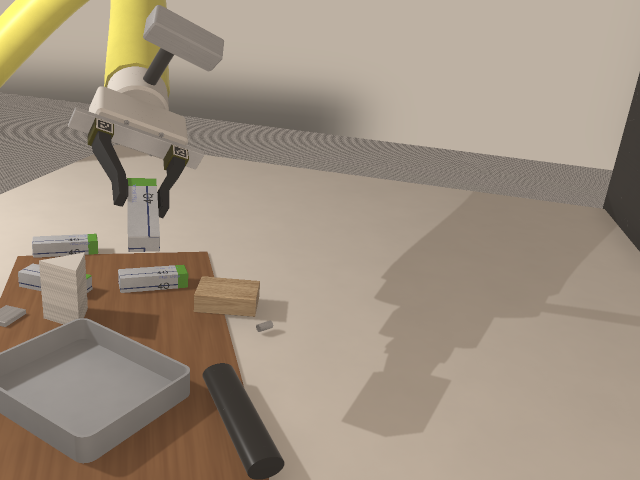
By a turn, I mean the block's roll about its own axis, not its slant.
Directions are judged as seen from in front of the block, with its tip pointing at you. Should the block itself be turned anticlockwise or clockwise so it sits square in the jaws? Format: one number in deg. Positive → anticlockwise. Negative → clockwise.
-22
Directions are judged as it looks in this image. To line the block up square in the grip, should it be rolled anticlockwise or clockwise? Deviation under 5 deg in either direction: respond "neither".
Clockwise
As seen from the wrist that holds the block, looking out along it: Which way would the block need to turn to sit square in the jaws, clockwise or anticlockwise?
Anticlockwise
